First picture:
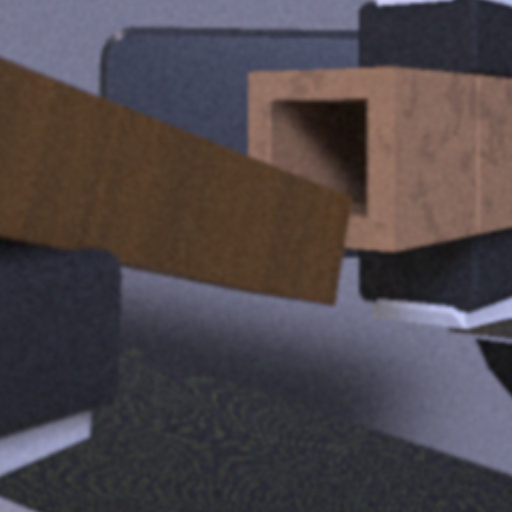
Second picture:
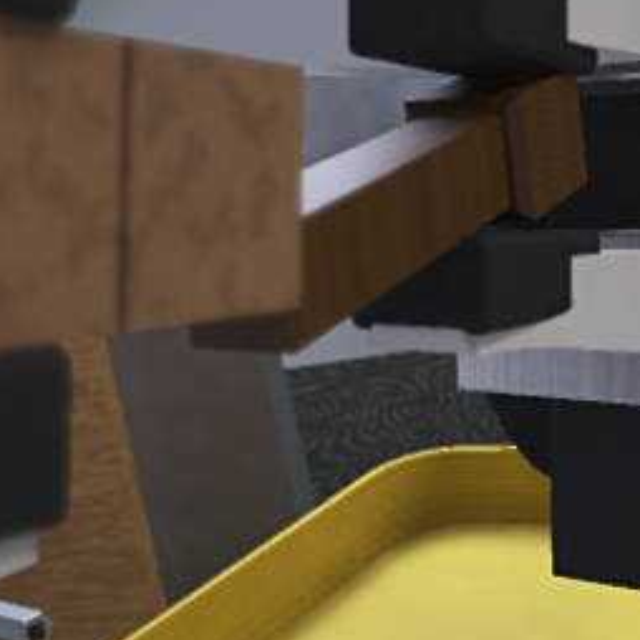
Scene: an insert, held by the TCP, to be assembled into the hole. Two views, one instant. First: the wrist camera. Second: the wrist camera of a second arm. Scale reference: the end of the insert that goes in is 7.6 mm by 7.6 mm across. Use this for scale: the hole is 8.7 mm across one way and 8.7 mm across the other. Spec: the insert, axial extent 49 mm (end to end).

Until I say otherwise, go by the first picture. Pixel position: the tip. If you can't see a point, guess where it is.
(298, 245)

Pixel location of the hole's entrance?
(317, 157)

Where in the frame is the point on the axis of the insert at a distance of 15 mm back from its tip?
(164, 206)

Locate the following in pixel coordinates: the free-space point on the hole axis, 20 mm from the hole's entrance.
(126, 165)

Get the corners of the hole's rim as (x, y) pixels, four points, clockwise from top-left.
(271, 99), (367, 98), (367, 218), (270, 212)

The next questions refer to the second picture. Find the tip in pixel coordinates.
(231, 291)

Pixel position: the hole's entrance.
(207, 185)

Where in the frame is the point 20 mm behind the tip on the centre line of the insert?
(386, 205)

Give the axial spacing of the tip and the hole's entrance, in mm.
3

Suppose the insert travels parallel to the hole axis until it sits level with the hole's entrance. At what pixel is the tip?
(199, 294)

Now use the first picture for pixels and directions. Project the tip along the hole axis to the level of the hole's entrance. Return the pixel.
(322, 241)

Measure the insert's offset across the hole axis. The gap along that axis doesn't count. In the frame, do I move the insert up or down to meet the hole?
up

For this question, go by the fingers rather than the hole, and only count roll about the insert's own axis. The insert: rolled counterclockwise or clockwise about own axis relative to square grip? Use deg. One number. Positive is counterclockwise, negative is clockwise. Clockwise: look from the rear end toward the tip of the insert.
0

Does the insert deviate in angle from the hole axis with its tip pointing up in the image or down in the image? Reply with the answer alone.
Down

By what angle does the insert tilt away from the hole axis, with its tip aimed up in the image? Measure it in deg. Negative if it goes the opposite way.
-14

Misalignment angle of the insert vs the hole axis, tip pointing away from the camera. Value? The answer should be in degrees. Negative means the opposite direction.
3

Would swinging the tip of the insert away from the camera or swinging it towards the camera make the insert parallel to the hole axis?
Towards

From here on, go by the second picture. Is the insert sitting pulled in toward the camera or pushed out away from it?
Pushed out away from the camera, 1 mm.

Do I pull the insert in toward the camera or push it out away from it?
Pull it in toward the camera, 1 mm.
